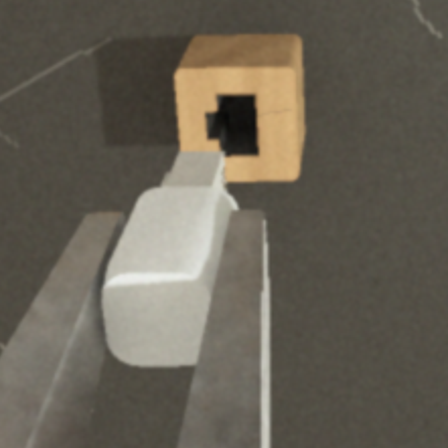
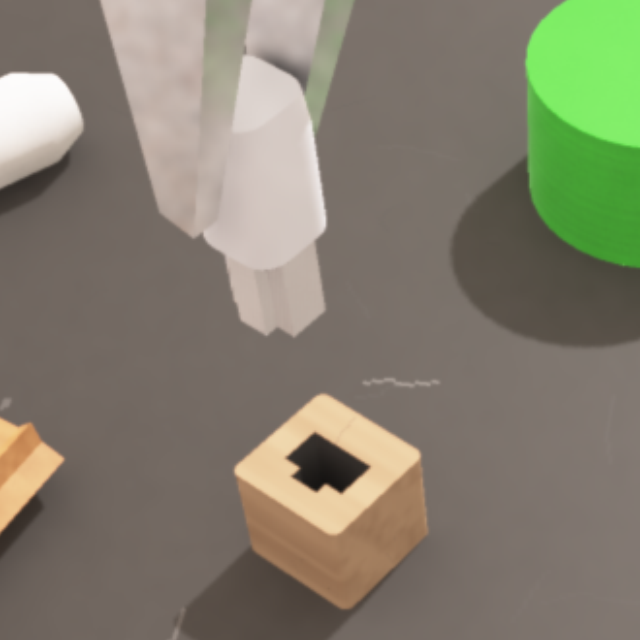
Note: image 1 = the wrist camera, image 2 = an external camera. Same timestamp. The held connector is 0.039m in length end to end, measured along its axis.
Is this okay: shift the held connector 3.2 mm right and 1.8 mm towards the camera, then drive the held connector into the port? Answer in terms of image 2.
Yes. It's already straight, so go ahead.
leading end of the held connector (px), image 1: (204, 186)
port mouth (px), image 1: (237, 125)
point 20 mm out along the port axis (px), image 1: (224, 170)
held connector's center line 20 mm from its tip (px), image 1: (183, 247)
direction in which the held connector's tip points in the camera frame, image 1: [0.04, -0.39, 0.92]
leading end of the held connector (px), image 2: (280, 307)
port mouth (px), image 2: (328, 462)
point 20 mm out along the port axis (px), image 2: (314, 377)
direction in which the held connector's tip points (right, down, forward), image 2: [-0.03, 0.60, 0.80]
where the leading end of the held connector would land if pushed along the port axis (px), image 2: (306, 457)
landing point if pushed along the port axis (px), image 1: (229, 107)
